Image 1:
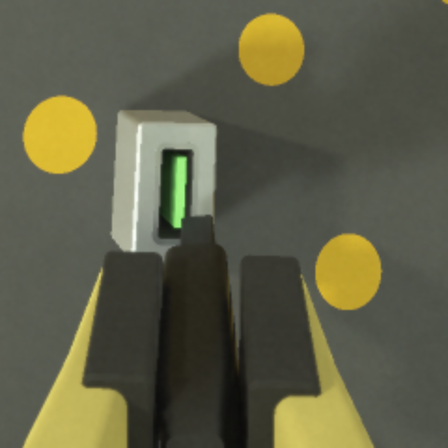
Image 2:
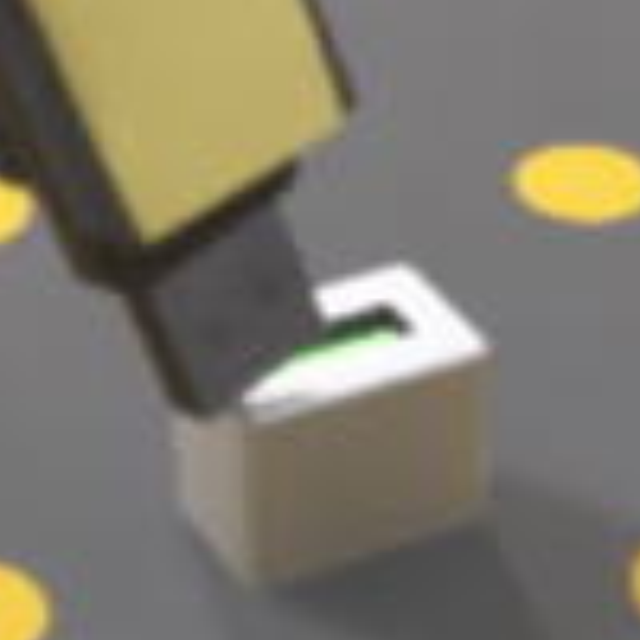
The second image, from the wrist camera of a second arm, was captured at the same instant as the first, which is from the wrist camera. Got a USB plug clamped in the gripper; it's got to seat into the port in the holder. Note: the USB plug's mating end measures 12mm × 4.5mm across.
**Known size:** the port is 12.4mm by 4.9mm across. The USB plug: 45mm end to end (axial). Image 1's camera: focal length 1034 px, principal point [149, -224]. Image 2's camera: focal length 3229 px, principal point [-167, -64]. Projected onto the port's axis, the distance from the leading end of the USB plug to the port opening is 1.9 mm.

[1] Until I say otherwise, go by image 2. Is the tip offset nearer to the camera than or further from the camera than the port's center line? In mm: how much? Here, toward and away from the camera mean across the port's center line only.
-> Nearer, 6.9 mm
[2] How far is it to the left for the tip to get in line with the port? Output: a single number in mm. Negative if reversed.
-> -5.4
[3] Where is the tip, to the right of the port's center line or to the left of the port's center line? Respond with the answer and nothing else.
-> Left
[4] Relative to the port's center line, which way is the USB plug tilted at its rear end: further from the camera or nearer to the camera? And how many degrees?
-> Further, 7°
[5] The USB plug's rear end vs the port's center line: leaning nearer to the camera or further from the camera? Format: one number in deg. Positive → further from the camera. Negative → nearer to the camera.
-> 7
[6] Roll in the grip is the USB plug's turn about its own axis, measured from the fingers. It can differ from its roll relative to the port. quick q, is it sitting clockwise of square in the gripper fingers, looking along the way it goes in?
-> no
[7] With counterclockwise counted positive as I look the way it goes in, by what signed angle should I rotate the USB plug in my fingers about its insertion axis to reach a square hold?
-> -7°
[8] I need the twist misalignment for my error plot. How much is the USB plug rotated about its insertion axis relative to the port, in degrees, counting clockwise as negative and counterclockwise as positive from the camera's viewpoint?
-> 11°
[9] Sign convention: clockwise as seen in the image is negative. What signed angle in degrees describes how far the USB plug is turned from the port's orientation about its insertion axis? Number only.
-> 11
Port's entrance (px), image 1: [175, 193]
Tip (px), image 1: [201, 255]
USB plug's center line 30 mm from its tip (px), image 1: [200, 392]
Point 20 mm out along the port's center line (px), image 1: [215, 224]
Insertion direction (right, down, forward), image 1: [-0.23, 0.19, 0.96]
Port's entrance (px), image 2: [330, 338]
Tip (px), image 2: [254, 372]
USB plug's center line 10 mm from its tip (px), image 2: [201, 253]
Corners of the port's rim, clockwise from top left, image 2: [237, 343], [389, 298], [423, 333], [269, 379]
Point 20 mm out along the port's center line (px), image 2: [330, 101]
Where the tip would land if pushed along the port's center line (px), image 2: [254, 395]
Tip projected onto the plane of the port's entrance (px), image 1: [197, 252]
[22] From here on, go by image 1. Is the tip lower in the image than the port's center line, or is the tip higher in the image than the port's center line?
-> Lower
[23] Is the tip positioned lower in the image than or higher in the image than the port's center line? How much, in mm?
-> Lower, 8.2 mm
